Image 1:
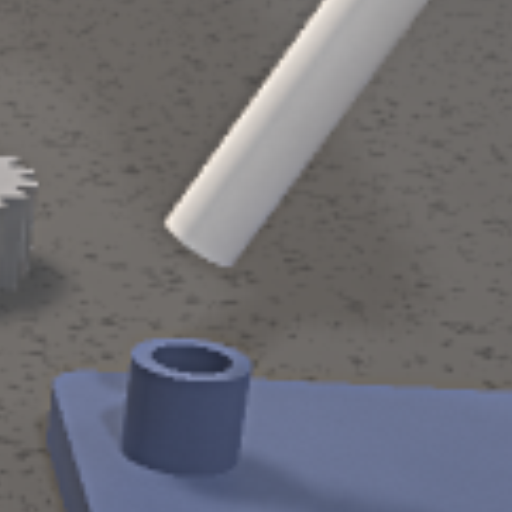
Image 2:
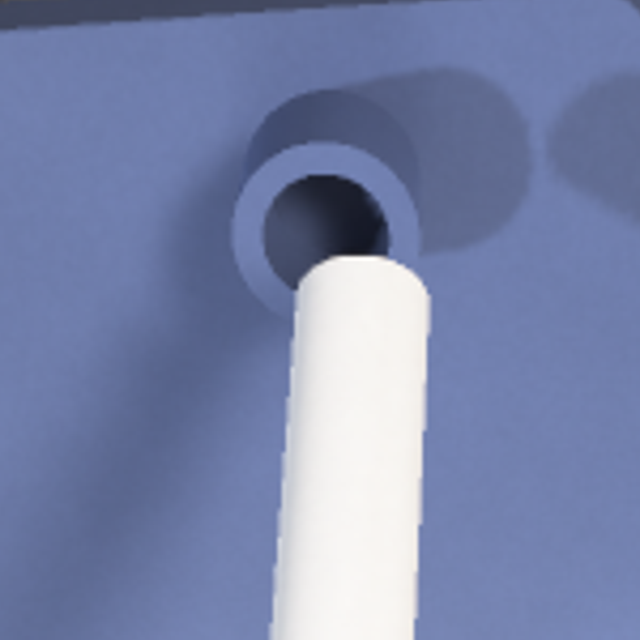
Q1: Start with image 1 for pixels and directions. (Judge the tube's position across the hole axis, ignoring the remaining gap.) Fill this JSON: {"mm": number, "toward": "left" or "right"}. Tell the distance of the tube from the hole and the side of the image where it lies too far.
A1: {"mm": 1, "toward": "left"}
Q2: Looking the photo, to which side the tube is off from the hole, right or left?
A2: Left
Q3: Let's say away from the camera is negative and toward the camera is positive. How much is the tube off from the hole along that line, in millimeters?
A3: -3 mm
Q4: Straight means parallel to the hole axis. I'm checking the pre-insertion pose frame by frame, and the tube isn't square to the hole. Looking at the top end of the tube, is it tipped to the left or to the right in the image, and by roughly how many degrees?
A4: To the right, about 27°
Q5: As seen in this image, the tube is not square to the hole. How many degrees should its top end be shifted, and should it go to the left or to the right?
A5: 27 degrees, to the left
